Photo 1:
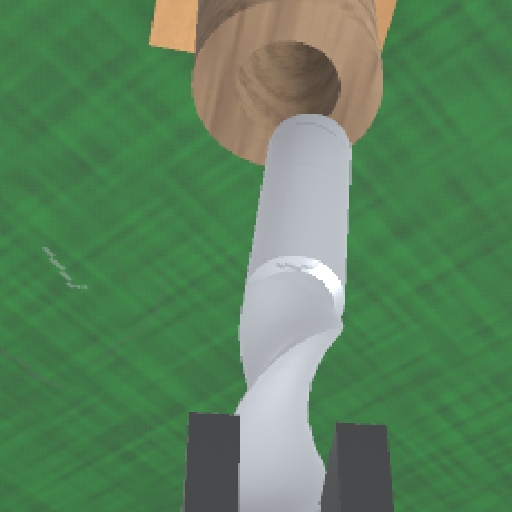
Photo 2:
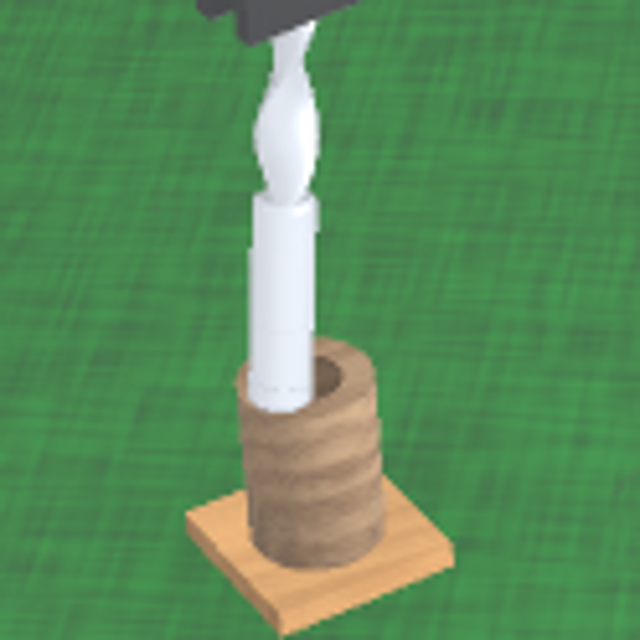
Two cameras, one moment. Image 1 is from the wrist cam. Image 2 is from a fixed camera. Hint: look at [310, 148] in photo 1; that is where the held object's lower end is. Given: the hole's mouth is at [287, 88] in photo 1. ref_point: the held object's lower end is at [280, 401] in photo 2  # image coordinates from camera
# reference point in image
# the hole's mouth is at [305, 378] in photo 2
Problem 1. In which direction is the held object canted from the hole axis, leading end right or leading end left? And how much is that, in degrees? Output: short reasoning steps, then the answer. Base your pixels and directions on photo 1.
Leading end at [310, 148]
50 mm back along its center line: [283, 404]
If it were straight, that would be at [321, 481]
The difference has a component of 35.9 px left
At about 11.56 px/mm, that's 35.9 / 11.56 = 3.1 mm
Its rear end leans asin(3.1 / 50) = 4° that way, so its leading end points right
=> 4° right
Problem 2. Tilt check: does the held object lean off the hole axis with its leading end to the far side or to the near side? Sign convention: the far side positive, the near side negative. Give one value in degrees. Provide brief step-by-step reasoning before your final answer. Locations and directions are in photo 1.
Leading end at [310, 148]
50 mm back along its center line: [283, 404]
If it were straight, that would be at [321, 481]
The difference has a component of 69.9 px to the near side
At about 7.66 px/mm, that's 69.9 / 7.66 = 9.1 mm
Its rear end leans asin(9.1 / 50) = 10° that way, so its leading end points to the far side
=> 10
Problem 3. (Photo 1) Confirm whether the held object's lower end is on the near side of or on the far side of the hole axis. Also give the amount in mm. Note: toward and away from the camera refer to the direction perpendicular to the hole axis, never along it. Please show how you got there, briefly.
Photo 1: leading end at [310, 148], hole at [287, 88]
Photo 2: leading end at [280, 401], hole at [305, 378]
Let g be the gap along the axis, d the offset away from photo 1's camera, and s the offset to the right in photo 1
s ≈ 2.4 mm
In photo 1 it looks 6.7 mm out along the axis: 0.54 g + 0.84 d - 0.01 s = 6.7
In photo 2 it looks -3.2 mm out along the axis: 0.81 g - 0.38 d - 0.45 s = -3.2
Solving: g = 0.9 mm, d = 7.4 mm
=> 7.4 mm to the far side
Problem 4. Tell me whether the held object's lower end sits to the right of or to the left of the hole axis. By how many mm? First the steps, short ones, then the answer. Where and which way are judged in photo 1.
Leading end at [310, 148], hole at [287, 88]
Gap along the axis ≈ 0.9 mm
Pushed straight in, it lands at [309, 144]
Its miss has a component of 21.2 px right
Scale that way ≈ 8.79 px/mm
Offset = 21.2 / 8.79 = 2.4 mm
=> 2.4 mm right
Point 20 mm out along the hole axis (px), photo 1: [288, 199]
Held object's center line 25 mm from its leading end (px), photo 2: [283, 251]
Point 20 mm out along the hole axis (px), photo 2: [296, 271]
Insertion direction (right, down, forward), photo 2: [0.05, 0.84, 0.53]
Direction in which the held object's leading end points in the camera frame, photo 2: [-0.04, 0.92, 0.38]
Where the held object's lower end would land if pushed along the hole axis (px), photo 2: [280, 406]
